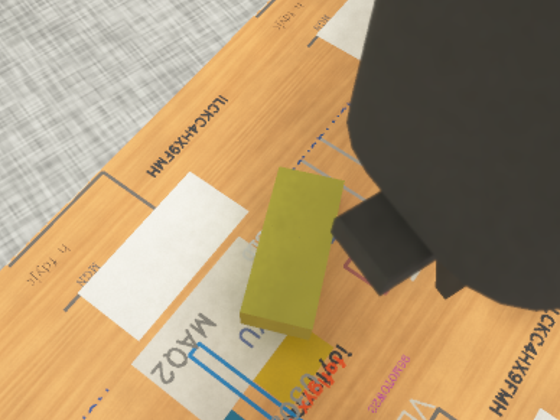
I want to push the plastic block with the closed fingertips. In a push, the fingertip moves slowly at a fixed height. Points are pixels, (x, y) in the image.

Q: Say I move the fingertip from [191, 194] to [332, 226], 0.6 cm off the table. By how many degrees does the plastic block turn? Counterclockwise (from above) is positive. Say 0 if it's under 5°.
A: -46
